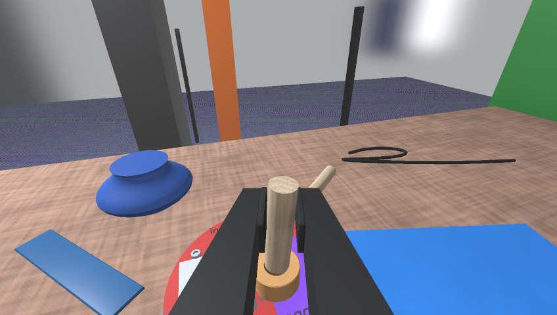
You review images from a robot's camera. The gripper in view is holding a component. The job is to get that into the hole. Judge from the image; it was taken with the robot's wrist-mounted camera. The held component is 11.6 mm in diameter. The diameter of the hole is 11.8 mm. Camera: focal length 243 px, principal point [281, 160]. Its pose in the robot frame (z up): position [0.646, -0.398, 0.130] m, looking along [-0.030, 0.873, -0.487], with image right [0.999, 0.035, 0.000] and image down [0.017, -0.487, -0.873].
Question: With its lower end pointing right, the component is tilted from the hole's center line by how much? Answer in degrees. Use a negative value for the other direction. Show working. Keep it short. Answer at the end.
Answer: Lower end at [277, 262]
30 mm back along its center line: [281, 213]
If it were straight, that would be at [276, 212]
The difference has a component of 4.7 px right
At about 2.48 px/mm, that's 4.7 / 2.48 = 1.9 mm
Its back end leans asin(1.9 / 30) = 4° that way, so its lower end points left
=> -4

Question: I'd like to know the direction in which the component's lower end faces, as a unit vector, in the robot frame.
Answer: [-0.06, 0.00, -1.00]

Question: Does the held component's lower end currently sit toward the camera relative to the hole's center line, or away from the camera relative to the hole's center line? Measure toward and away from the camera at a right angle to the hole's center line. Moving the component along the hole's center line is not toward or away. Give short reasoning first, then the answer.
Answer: Lower end at [277, 262], hole at [276, 264]
Gap along the axis ≈ 2.7 mm
Pushed straight in, it lands at [277, 266]
Its miss has a component of 2.1 px toward the camera
Scale that way ≈ 1.83 px/mm
Offset = 2.1 / 1.83 = 1.1 mm
=> toward

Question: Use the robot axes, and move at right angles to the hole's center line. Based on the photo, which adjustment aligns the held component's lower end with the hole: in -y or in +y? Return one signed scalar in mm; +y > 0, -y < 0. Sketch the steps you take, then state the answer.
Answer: Move right ≈ -0.3 mm, along [1.00, 0.06, 0.00]
Move away from the camera ≈ 1.2 mm, along [-0.06, 1.00, 0.00]
y: -0.3 × 0.06 + 1.2 × 1.0 = 1.2 mm
=> +1.2

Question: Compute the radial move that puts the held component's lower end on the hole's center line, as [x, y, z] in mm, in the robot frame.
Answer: [-0.4, 1.1, 0.0]
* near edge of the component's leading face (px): [277, 273]
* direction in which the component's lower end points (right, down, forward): [-0.06, 0.87, 0.49]
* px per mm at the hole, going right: 2.1
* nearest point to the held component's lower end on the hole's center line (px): [276, 260]
